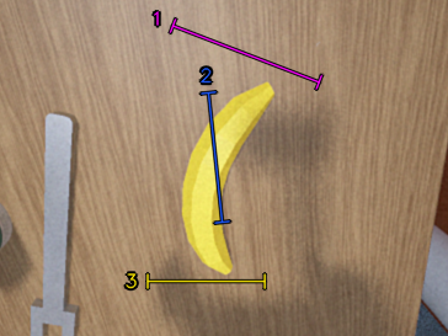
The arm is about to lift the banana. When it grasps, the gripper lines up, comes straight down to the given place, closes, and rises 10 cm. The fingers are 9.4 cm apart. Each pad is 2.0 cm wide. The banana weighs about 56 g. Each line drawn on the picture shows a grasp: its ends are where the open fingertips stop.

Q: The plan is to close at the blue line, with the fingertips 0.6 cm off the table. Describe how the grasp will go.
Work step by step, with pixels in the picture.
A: Open fingertips: (208, 92) and (222, 222)
Way in: a finger hits the banana at (209, 234).
Answer: A finger hits the banana on the way in.
